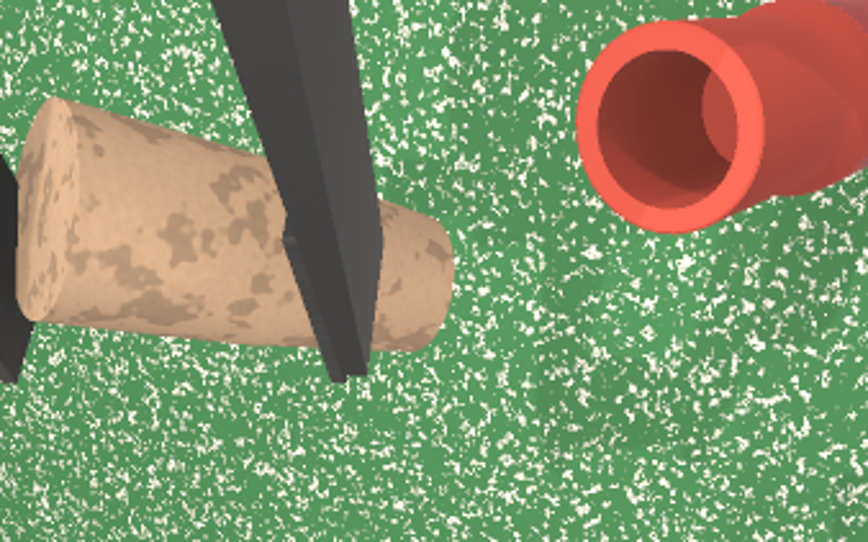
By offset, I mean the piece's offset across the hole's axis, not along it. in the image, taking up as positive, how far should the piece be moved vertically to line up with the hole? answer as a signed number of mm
+8 mm
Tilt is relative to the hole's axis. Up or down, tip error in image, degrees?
Down 25°
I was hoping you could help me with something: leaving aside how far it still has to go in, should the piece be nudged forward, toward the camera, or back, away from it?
forward
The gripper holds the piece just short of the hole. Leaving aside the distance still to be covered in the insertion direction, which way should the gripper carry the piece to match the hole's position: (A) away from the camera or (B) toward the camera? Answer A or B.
B
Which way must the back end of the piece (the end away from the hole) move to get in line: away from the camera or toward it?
Toward it
